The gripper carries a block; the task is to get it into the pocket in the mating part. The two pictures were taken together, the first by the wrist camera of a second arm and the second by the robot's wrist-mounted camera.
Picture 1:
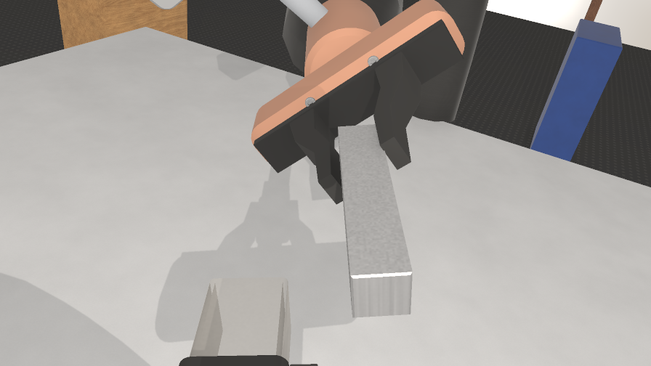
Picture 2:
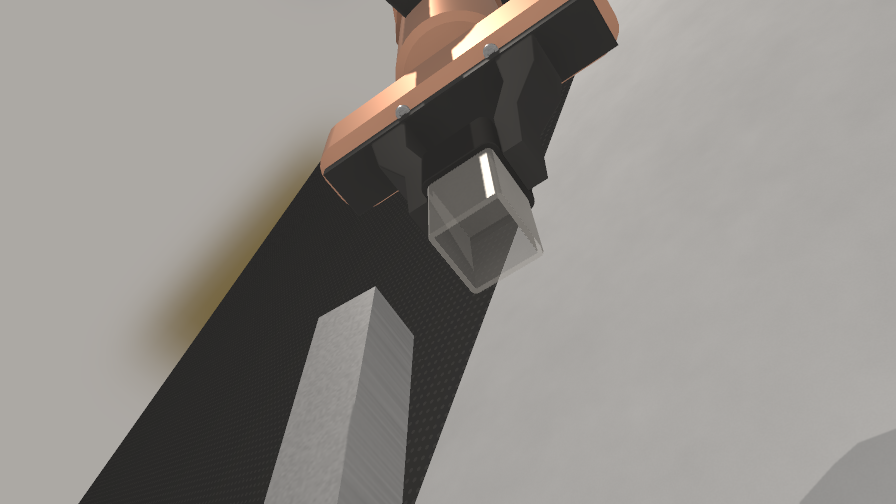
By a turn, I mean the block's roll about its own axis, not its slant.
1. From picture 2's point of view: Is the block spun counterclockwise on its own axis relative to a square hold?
Yes
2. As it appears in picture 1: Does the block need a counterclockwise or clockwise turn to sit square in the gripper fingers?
Counterclockwise
